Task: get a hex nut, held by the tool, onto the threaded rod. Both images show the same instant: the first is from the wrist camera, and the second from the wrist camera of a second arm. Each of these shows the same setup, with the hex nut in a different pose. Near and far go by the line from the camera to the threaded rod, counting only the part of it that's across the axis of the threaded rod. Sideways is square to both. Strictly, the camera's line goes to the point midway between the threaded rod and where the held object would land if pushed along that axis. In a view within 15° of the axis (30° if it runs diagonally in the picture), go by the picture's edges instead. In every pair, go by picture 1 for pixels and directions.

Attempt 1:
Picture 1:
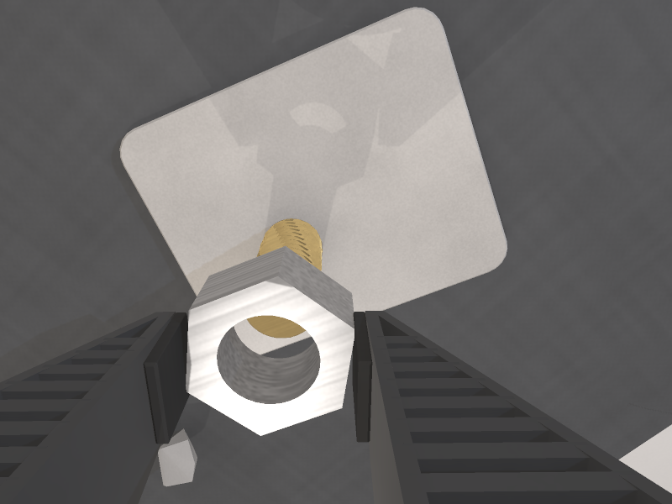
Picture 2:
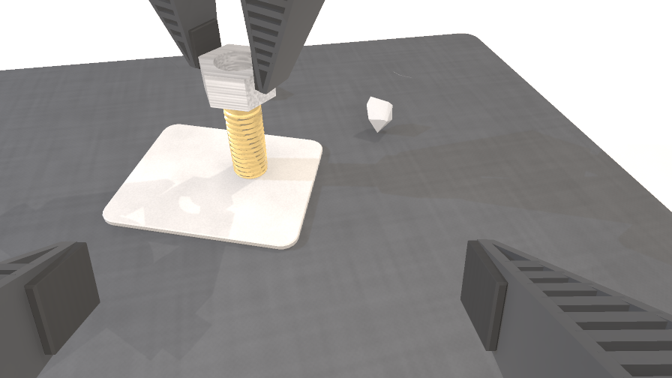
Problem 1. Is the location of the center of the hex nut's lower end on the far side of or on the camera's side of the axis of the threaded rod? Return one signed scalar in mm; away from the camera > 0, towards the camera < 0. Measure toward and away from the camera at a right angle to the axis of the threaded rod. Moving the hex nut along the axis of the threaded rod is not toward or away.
0.0
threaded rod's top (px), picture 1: (280, 305)
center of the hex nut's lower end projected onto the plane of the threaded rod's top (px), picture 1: (280, 305)

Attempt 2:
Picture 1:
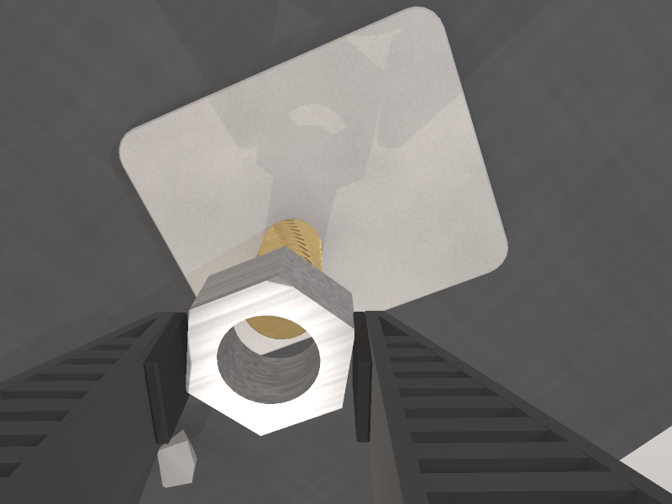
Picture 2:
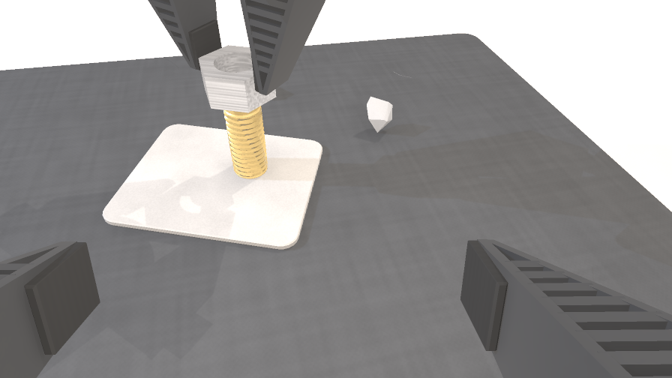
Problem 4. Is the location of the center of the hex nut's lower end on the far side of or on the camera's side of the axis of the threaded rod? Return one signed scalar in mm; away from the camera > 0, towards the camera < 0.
0.0
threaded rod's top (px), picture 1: (280, 306)
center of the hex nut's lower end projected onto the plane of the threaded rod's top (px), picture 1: (280, 306)

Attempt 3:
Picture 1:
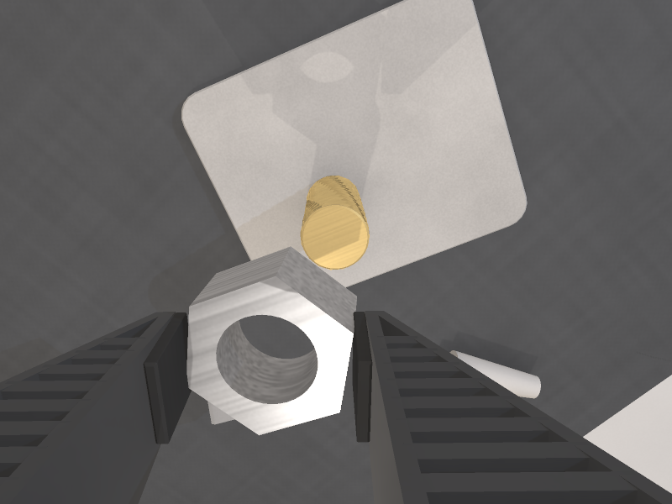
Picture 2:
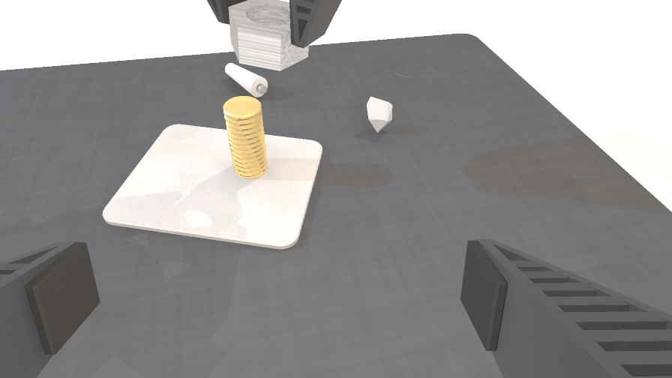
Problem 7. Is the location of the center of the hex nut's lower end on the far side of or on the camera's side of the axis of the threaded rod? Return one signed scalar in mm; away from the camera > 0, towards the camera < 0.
11.3
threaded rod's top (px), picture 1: (335, 238)
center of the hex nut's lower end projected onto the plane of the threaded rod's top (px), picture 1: (291, 272)

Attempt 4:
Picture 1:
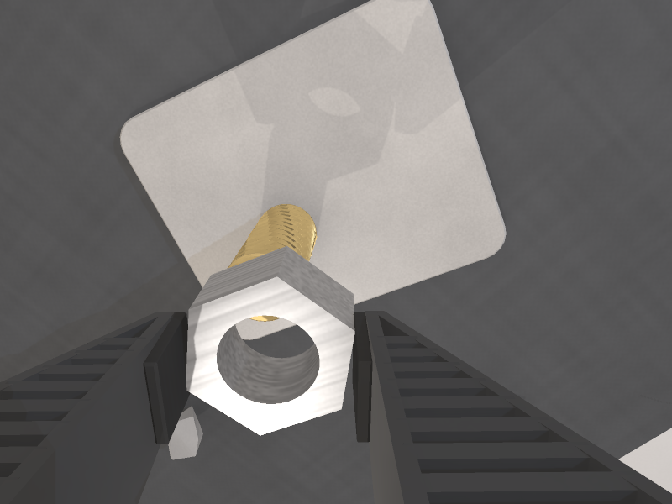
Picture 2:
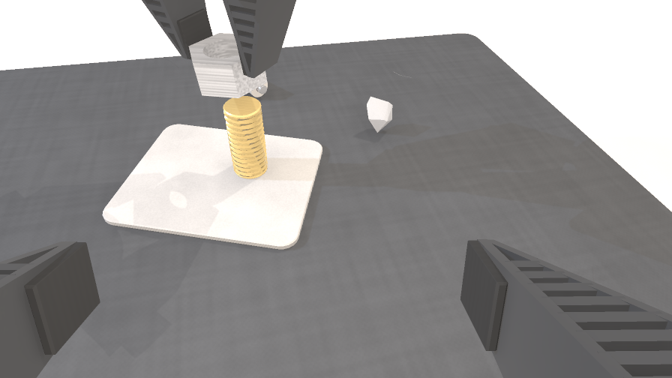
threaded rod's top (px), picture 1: (260, 289)
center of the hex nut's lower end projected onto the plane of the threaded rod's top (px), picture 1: (286, 297)

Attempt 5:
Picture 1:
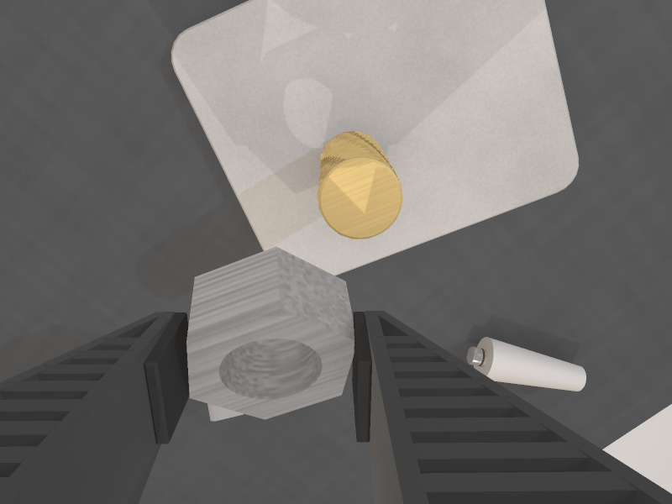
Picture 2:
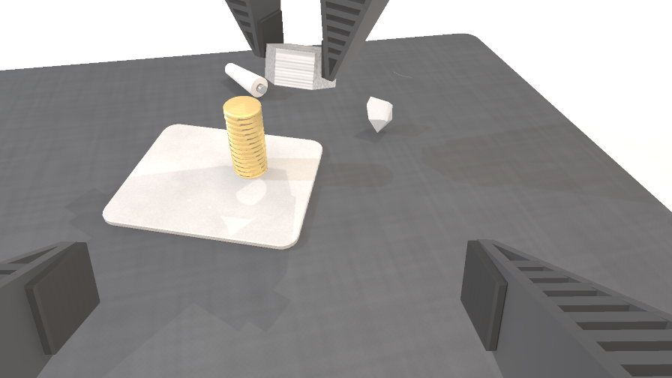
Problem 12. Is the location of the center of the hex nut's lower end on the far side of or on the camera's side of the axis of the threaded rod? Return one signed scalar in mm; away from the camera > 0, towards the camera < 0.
24.0
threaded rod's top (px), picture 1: (360, 200)
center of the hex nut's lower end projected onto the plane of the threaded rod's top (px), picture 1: (273, 289)

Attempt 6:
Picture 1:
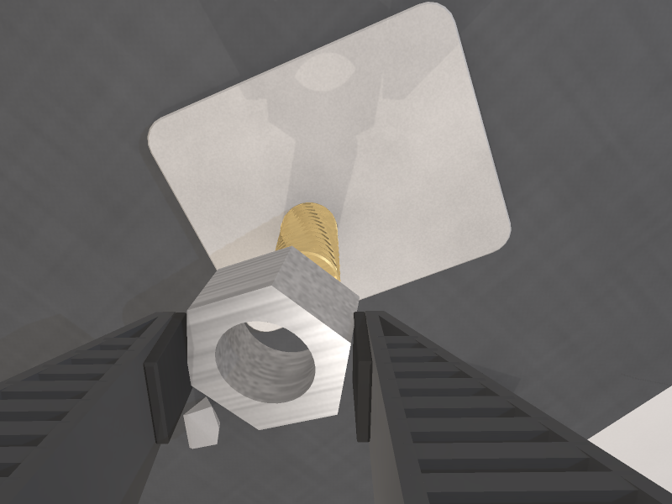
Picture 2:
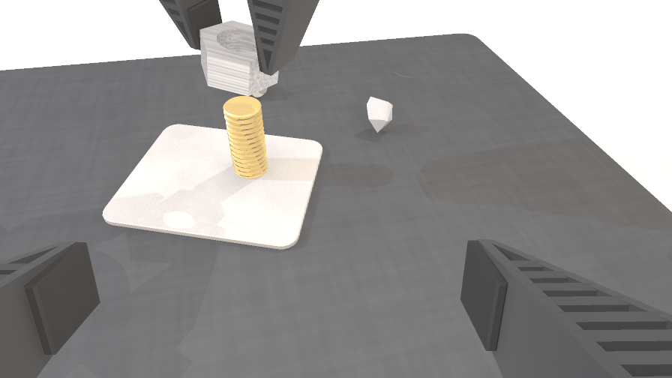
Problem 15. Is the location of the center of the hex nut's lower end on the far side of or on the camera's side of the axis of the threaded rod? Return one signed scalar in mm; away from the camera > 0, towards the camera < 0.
-1.7
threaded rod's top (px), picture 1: (303, 284)
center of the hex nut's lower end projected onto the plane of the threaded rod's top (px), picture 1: (291, 277)
